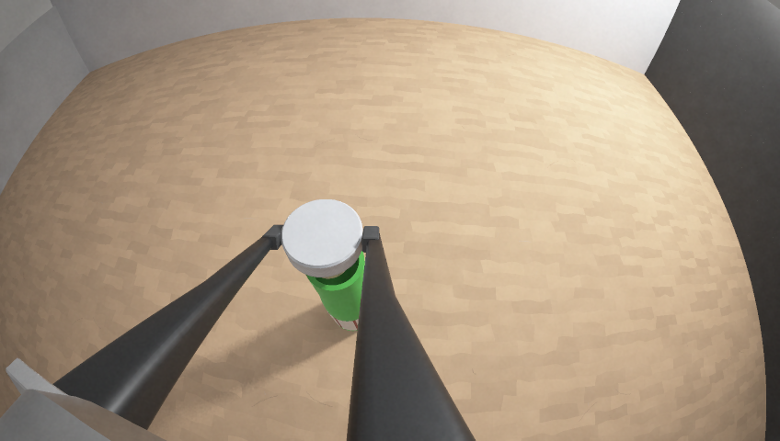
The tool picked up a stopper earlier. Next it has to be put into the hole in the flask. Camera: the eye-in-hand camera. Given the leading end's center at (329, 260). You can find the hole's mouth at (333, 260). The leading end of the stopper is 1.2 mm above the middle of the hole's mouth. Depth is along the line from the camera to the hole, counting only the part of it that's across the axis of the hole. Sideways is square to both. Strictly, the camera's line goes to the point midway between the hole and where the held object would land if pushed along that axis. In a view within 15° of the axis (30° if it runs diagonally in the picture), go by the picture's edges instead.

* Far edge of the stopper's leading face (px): (322, 244)
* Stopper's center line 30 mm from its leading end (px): (320, 230)
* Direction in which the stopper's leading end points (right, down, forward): [-0.03, 0.59, 0.81]
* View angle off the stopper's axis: 29°
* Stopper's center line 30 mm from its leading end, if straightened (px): (318, 234)
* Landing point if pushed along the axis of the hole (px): (329, 261)
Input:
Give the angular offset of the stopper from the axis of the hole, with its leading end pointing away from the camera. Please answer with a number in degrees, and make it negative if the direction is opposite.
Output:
-4
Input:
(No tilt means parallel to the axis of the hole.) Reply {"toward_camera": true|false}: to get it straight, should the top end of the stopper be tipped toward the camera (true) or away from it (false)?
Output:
{"toward_camera": true}
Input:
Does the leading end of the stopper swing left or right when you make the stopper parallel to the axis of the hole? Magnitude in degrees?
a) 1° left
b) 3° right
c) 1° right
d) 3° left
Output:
b
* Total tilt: 5°
